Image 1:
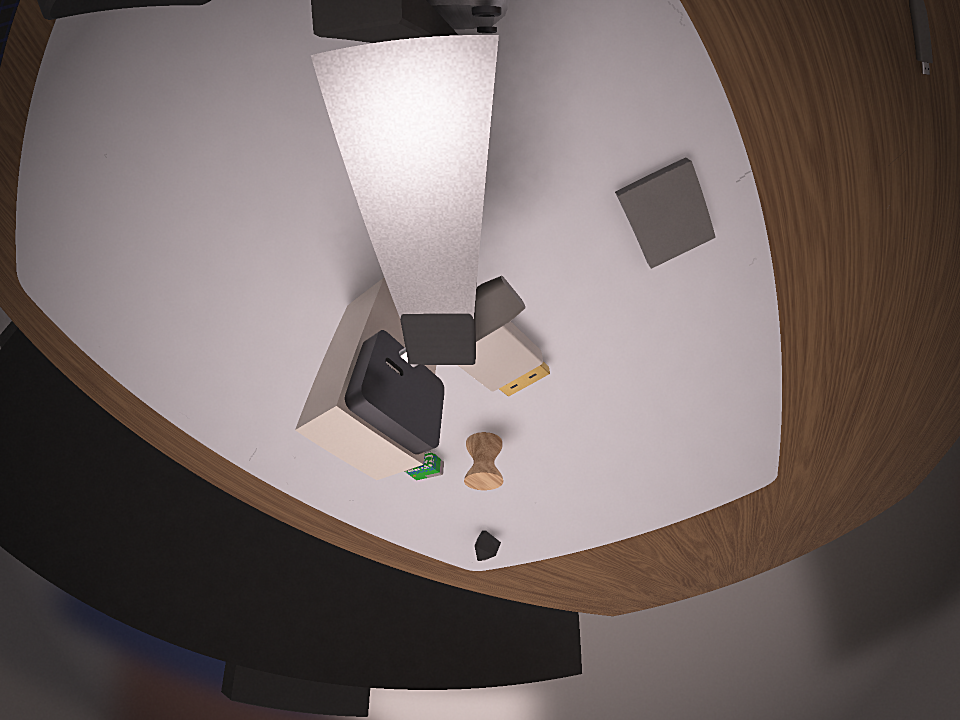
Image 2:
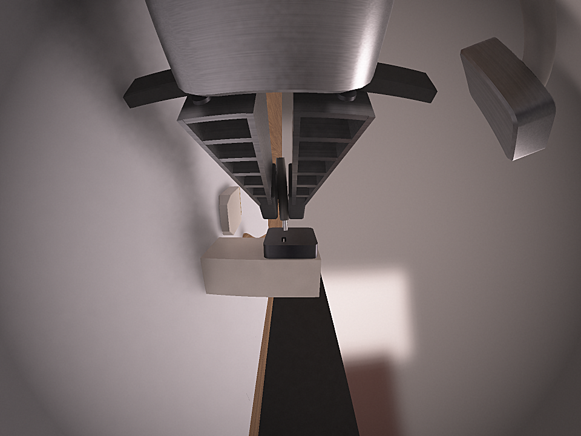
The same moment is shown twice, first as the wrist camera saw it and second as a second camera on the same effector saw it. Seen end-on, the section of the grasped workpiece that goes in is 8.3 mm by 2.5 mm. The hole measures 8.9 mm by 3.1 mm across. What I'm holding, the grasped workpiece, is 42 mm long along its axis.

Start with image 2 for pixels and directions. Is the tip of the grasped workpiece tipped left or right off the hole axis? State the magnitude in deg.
right, 4°
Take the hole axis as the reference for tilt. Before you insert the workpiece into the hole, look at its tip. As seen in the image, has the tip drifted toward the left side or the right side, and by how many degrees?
The right side, 4 degrees
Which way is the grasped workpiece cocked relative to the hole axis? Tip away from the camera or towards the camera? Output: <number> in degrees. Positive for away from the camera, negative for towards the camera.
1
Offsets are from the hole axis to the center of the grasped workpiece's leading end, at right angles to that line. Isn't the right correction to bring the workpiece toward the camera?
No
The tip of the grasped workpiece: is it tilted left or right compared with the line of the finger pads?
right
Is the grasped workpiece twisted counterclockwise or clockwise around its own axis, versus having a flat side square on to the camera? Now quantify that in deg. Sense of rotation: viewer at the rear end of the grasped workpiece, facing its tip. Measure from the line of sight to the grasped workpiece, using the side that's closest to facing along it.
Hard to tell from this view: somewhere between 22° clockwise and 12° counterclockwise. I'd look again from closer, or from another side.
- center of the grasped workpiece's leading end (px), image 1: (407, 359)
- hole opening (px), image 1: (394, 366)
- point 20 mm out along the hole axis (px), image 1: (439, 341)
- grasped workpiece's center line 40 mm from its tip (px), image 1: (508, 295)
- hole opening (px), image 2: (283, 239)
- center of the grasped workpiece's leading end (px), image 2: (285, 228)
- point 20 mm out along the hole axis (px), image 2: (283, 206)
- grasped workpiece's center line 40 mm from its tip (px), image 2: (280, 160)
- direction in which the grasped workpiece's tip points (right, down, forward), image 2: [0.06, 0.97, 0.25]
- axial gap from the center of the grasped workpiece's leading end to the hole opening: 7 mm
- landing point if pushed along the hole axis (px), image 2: (285, 239)
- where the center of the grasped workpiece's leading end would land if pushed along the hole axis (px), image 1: (392, 368)
